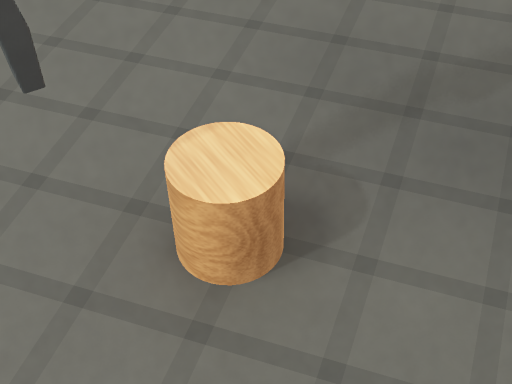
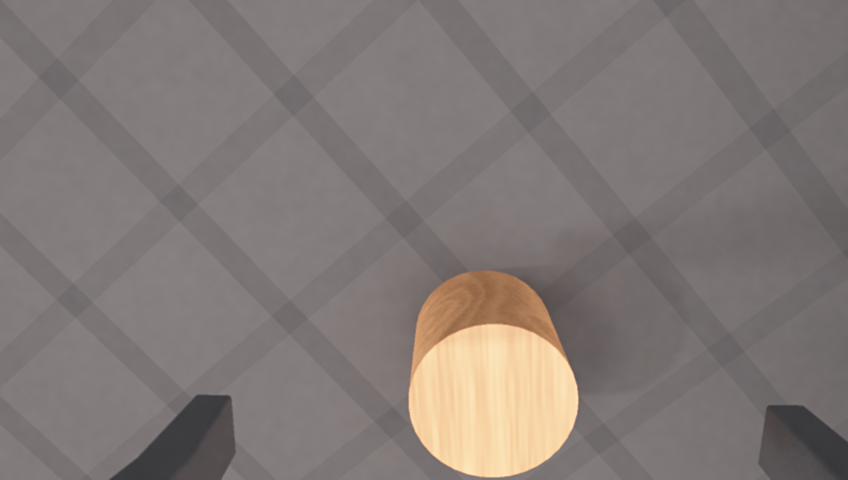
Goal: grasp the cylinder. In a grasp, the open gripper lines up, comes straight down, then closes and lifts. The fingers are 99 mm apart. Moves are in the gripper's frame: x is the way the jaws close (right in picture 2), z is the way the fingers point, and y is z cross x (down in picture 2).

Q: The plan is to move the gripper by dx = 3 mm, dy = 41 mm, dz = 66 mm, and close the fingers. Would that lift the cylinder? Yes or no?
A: No

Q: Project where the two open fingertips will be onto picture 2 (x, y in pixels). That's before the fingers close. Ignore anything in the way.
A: (320, 434) and (651, 440)

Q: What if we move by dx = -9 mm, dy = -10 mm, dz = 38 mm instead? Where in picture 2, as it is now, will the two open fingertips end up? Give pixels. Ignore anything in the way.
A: (244, 305) and (656, 311)

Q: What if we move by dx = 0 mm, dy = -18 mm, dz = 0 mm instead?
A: (226, 336) and (775, 344)

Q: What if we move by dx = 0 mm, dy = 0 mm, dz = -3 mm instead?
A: (228, 434) and (769, 444)

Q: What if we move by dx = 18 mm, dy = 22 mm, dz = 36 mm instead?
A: (353, 432) and (754, 439)
